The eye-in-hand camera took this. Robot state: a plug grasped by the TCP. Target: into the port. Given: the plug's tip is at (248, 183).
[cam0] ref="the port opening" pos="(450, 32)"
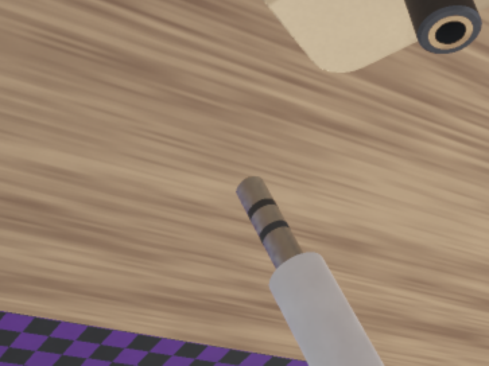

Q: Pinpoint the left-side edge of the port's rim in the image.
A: (434, 36)
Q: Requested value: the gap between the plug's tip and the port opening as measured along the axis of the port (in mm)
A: 8.2
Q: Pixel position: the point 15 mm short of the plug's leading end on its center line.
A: (300, 280)
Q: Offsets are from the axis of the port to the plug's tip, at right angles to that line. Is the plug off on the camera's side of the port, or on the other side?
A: the other side
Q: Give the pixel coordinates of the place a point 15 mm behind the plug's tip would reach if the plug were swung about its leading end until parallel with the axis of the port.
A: (263, 294)
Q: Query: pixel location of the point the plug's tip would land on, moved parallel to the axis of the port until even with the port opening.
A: (240, 131)
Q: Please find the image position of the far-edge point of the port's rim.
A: (452, 43)
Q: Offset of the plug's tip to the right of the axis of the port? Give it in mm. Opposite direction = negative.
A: -28.2
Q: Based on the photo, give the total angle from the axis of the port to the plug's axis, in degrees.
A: 16
